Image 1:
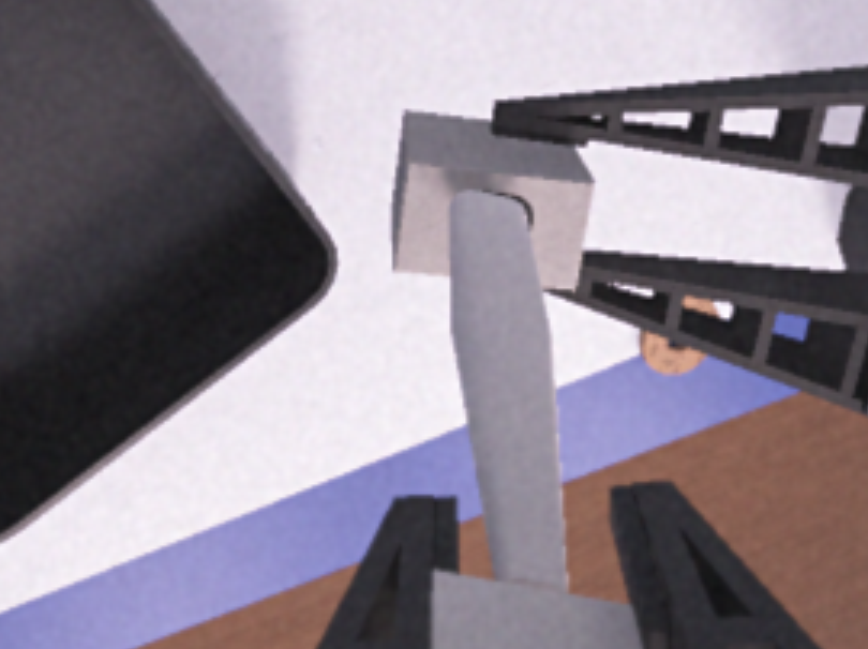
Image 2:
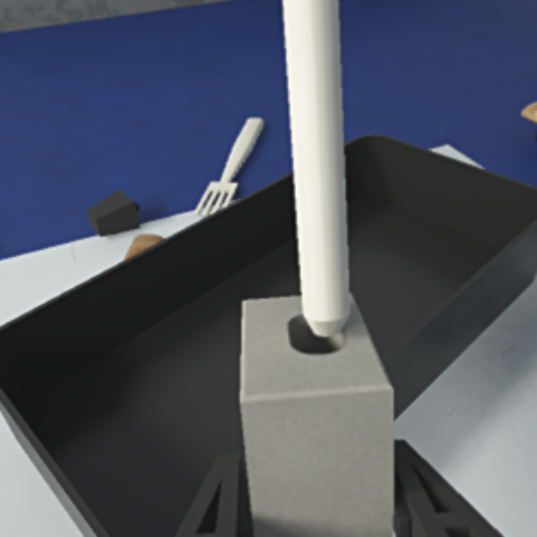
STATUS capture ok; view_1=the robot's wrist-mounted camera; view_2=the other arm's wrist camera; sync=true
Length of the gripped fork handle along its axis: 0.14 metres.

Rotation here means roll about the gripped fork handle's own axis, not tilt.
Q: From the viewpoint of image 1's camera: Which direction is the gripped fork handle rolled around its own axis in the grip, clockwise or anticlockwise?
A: Clockwise
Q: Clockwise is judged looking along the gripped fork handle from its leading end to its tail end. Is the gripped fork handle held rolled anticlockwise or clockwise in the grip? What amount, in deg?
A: 16° anticlockwise
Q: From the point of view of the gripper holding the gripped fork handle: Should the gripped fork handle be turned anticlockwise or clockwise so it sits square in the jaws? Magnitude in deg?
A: 16° anticlockwise
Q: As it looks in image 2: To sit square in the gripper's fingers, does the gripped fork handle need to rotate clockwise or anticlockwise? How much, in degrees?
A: 16° anticlockwise
